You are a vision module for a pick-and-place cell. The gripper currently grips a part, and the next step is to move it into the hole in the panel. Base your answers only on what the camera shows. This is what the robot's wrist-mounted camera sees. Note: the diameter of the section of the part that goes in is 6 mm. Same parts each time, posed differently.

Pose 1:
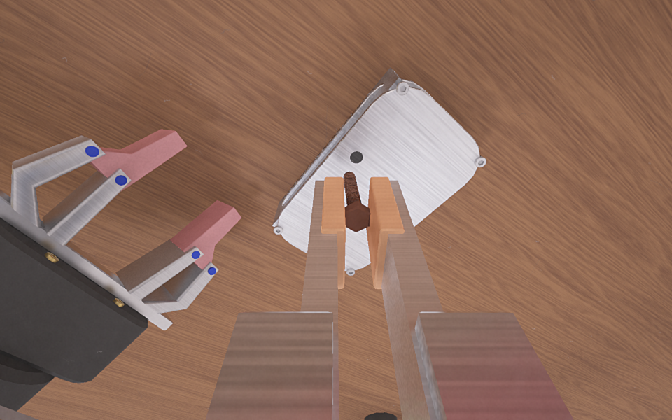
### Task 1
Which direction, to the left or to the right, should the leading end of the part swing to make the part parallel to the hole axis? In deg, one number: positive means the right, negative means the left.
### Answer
2
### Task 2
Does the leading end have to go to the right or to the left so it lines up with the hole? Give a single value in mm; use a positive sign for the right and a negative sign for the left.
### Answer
4.5
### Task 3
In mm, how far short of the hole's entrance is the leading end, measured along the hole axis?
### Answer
9.8 mm

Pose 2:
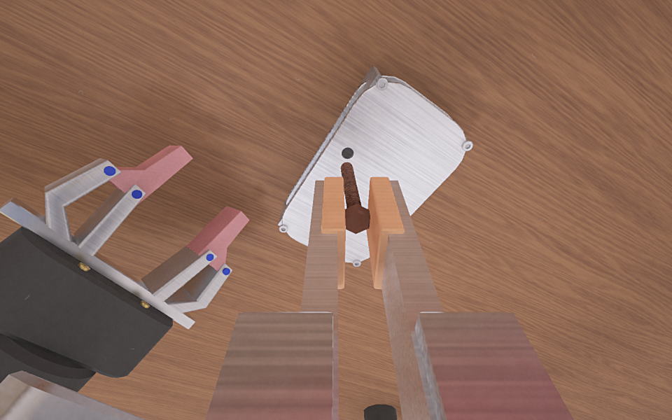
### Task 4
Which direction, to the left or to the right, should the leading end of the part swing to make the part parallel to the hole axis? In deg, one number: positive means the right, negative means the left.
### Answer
3
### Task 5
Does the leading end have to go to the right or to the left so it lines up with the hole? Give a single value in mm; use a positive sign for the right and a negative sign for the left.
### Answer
1.0
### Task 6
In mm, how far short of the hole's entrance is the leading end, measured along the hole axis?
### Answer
19.2 mm

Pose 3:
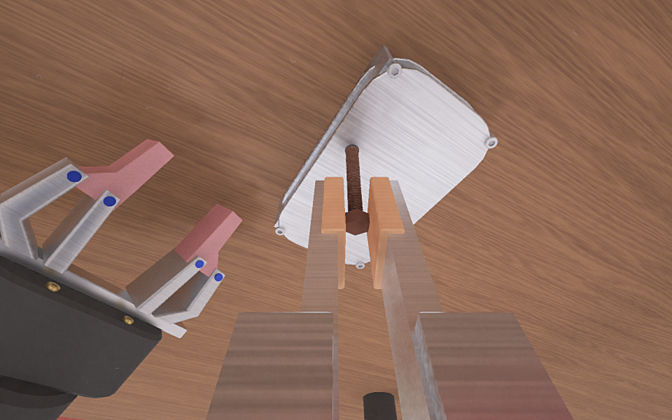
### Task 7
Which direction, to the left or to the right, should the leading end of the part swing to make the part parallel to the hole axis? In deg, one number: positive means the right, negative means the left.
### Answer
-1
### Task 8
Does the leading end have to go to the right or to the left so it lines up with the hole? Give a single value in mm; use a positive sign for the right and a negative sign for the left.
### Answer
0.0
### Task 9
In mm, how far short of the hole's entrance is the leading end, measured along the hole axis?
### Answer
0.6 mm

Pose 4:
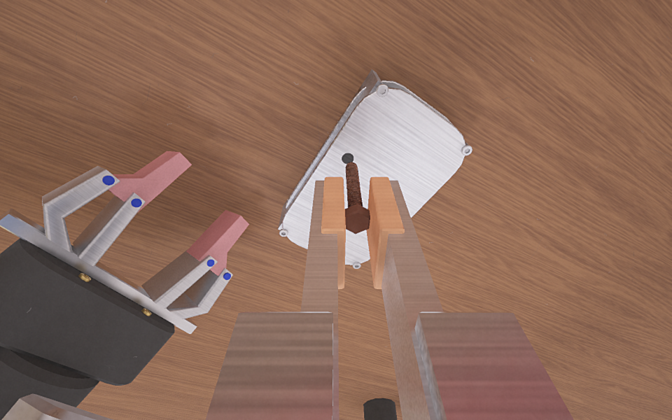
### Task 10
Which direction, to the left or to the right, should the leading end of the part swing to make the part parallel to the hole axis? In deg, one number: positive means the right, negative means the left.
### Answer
-1
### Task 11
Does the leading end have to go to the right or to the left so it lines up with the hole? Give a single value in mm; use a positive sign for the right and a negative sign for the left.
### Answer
-1.3
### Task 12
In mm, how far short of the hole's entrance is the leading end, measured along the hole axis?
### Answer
17.4 mm

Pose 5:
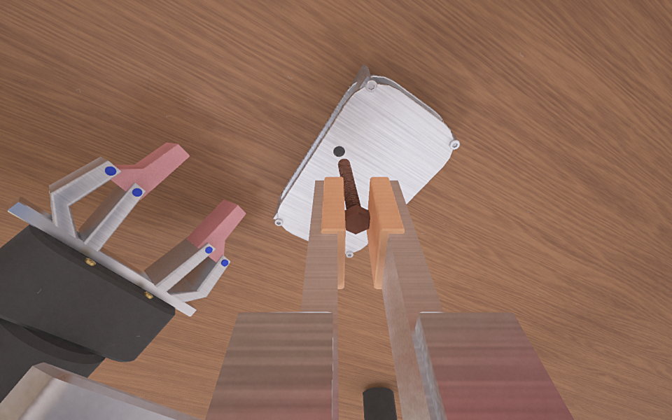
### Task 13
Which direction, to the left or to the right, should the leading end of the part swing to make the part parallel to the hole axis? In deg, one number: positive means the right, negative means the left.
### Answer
5
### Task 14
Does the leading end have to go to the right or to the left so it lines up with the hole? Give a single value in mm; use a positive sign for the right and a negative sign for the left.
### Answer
-2.2
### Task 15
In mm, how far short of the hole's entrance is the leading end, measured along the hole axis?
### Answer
24.8 mm

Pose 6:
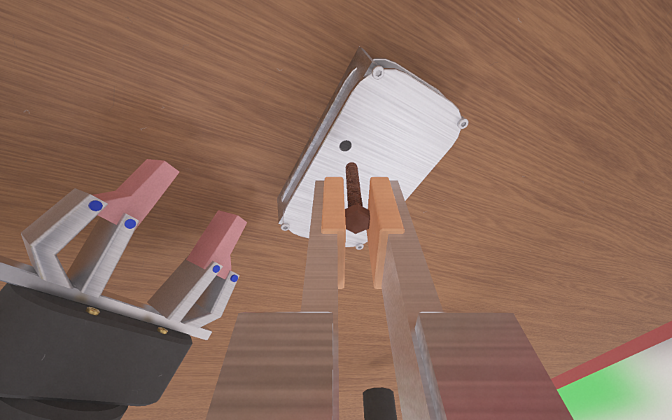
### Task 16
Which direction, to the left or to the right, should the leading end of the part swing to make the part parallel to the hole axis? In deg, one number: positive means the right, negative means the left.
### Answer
-7
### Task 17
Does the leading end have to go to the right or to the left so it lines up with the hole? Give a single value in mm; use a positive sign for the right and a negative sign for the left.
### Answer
1.0
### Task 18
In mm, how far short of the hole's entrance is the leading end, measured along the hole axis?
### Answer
16.7 mm
